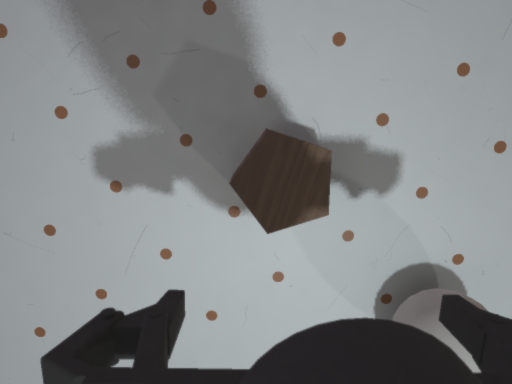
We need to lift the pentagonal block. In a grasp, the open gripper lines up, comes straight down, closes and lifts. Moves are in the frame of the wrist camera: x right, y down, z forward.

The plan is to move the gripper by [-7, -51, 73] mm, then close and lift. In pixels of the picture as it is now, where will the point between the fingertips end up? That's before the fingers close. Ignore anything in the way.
[281, 181]

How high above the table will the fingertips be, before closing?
14 mm

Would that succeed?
Yes.

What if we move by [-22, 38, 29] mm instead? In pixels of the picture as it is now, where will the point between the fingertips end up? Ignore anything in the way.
[256, 364]

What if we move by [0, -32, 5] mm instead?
[311, 222]

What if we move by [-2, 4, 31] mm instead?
[298, 291]

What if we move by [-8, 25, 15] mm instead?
[288, 351]

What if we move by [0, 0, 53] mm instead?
[296, 272]

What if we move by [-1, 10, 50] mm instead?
[295, 291]

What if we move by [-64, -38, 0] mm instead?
[147, 208]
